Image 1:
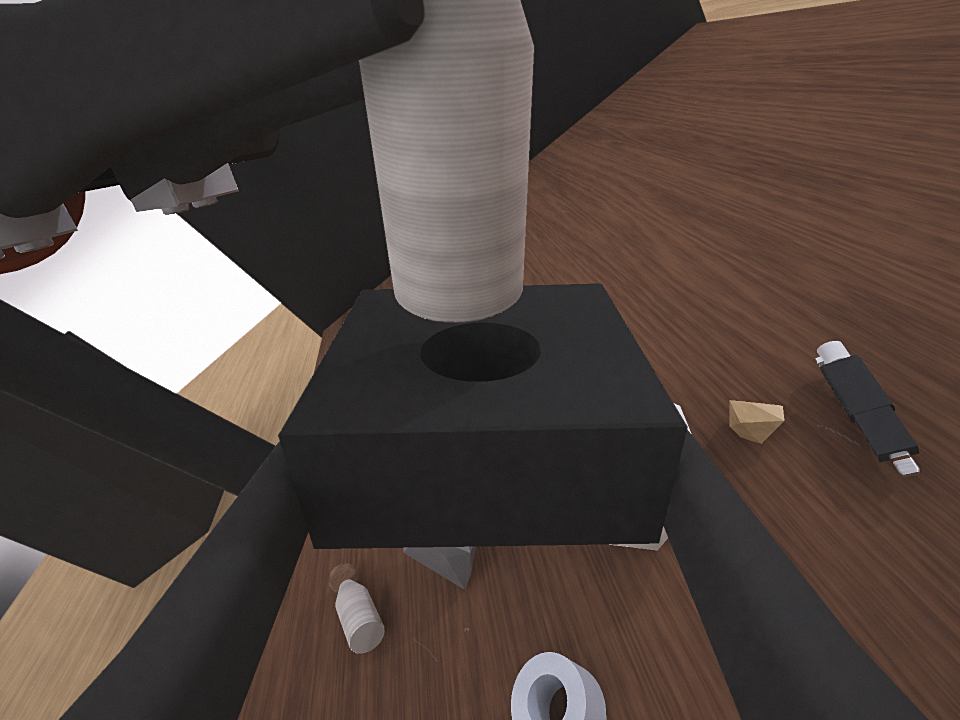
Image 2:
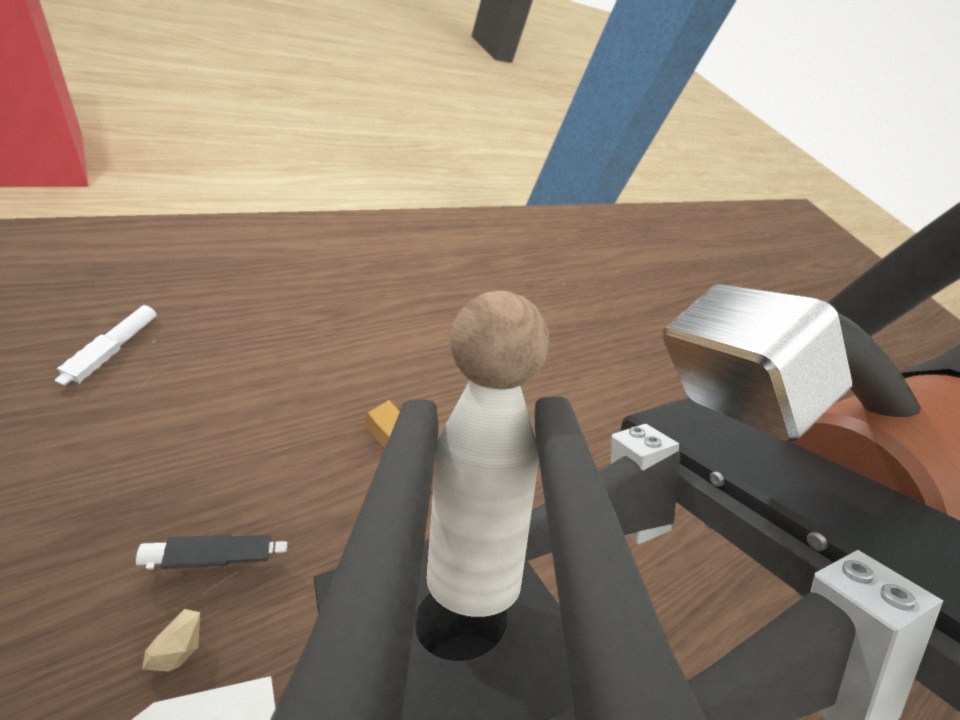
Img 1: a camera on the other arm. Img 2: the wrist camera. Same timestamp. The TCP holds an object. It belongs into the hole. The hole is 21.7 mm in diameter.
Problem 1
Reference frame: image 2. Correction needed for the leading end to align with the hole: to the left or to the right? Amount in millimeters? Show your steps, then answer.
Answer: Leading end at [473, 580], hole at [461, 617]
Gap along the axis ≈ 12.8 mm
Pushed straight in, it lands at [476, 623]
Its miss has a component of 14.6 px to the right
Scale that way ≈ 4.32 px/mm
Offset = 14.6 / 4.32 = 3.4 mm
Answer: Left, 3.4 mm
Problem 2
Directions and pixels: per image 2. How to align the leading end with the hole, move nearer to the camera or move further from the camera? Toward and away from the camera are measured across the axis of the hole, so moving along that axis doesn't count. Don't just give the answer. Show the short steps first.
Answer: Image 2: leading end at [473, 580], hole at [461, 617]
Image 1: leading end at [458, 288], hole at [480, 348]
Let g be the gap along the axis, d the offset away from image 2's camera, and s the offset to the right in image 2
s ≈ 3.4 mm
In image 2 it looks 6.8 mm out along the axis: 0.66 g + 0.75 d - 0.02 s = 6.8
In image 1 it looks 10.0 mm out along the axis: 0.87 g - 0.17 d - 0.46 s = 10.0
Solving: g = 12.9 mm, d = -2.2 mm
Answer: Further
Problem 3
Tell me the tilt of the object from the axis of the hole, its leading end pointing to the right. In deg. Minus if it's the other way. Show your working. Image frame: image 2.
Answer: Leading end at [473, 580]
50 mm back along its center line: [496, 364]
If it were straight, that would be at [462, 369]
The difference has a component of 35.4 px to the right
At about 5.31 px/mm, that's 35.4 / 5.31 = 6.7 mm
Its rear end leans asin(6.7 / 50) = 8° that way, so its leading end points to the left
Answer: -8
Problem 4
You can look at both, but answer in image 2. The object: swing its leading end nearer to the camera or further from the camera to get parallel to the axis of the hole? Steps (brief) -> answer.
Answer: If it were straight, the object would be seen about 45° from end-on
It's seen about 49° from end-on
Its rear end leans 49 - 45 = 4° further from the camera, so its leading end points nearer to the camera
Answer: Further
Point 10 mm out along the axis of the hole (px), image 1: [478, 297]
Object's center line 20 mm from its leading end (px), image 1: [452, 159]
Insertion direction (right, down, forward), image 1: [0.03, 0.86, 0.51]
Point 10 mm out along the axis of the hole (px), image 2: [458, 584]
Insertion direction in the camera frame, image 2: [0.04, 0.94, 0.34]
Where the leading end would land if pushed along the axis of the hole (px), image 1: [462, 356]
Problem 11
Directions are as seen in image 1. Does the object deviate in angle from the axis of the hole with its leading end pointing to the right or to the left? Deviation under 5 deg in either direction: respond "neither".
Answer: neither
